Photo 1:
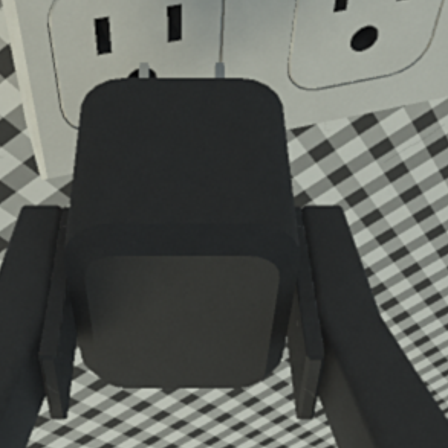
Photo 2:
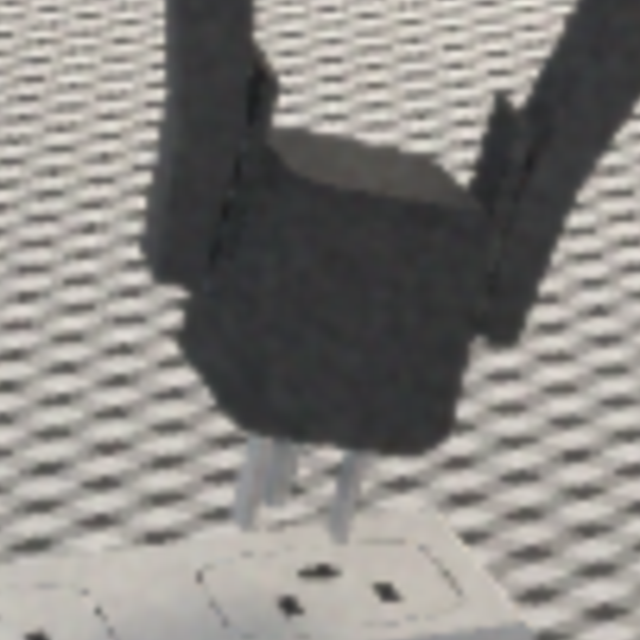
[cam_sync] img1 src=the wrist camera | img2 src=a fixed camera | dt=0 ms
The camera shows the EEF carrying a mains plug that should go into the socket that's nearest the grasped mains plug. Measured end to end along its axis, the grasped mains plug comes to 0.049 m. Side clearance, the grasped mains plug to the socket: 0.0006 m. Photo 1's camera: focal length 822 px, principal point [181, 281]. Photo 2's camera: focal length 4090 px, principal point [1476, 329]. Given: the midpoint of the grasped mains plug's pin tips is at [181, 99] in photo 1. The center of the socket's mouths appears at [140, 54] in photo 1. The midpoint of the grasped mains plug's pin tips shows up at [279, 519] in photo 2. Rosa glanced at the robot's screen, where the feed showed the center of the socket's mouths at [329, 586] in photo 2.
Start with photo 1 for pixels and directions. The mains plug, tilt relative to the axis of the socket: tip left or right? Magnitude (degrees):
16 deg right
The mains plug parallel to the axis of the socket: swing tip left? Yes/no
Yes
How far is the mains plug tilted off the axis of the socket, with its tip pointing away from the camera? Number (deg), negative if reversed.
6
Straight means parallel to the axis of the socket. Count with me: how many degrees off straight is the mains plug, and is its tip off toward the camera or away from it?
6 degrees, away from the camera.
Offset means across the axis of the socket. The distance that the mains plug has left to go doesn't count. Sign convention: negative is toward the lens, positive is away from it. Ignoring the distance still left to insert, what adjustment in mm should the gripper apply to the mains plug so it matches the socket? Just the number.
-5.7
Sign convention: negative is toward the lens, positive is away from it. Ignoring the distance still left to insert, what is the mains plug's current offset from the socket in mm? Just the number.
5.7
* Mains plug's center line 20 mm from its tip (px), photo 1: [181, 180]
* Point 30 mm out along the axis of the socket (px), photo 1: [189, 170]
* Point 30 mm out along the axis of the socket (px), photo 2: [316, 371]
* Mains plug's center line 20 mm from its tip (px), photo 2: [315, 376]
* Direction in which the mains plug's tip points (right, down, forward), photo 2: [-0.28, 0.95, 0.16]
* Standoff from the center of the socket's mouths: 8.8 mm
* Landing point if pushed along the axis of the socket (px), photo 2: [283, 581]
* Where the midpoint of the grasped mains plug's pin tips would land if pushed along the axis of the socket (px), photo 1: [168, 69]
